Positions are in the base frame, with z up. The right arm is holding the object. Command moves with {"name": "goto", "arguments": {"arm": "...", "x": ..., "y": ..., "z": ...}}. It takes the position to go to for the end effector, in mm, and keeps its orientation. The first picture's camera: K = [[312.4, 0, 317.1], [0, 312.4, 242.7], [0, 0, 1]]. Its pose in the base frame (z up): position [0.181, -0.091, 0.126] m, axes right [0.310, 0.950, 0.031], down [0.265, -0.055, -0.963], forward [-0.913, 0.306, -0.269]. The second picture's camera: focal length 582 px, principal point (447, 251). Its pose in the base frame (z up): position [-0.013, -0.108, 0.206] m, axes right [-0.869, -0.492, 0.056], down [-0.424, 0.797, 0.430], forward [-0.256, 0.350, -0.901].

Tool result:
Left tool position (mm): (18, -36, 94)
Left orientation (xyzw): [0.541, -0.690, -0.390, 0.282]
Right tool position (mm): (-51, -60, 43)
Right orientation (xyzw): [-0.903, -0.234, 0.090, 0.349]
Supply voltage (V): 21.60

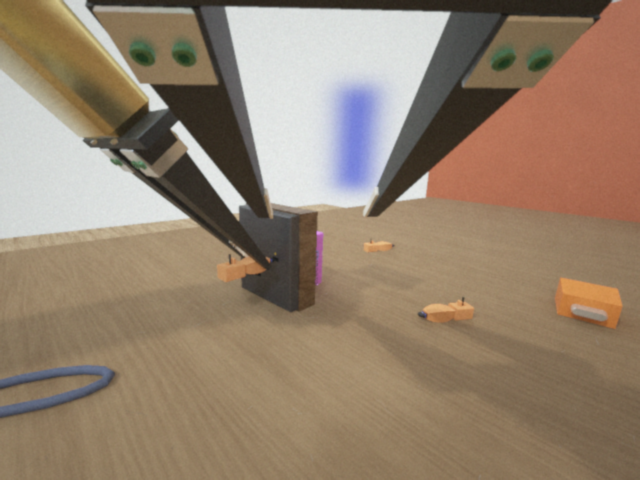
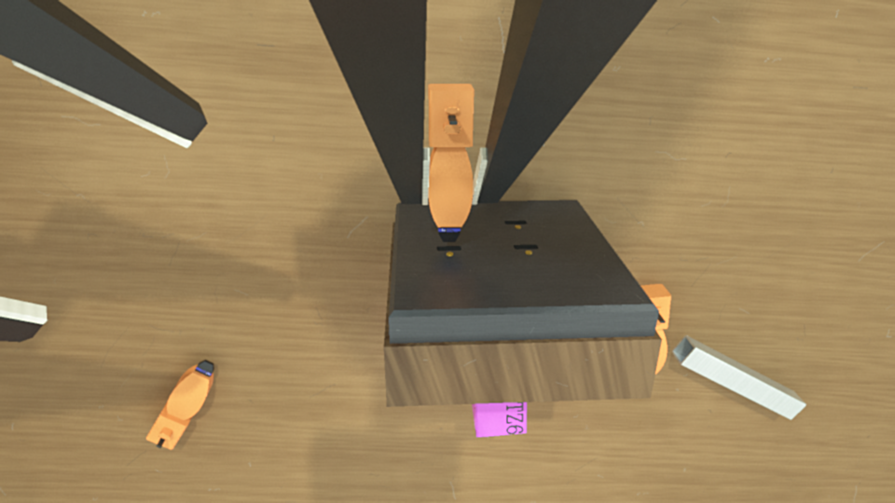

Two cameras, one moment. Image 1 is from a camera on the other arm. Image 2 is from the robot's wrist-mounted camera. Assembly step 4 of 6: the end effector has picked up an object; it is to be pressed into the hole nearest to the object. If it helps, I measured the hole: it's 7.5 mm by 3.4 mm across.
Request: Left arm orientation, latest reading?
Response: [0.541, -0.690, -0.390, 0.282]
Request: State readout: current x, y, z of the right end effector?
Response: (-51, -60, 43)
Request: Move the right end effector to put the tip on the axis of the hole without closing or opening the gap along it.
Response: {"name": "goto", "arguments": {"arm": "right", "x": -51, "y": -60, "z": 43}}
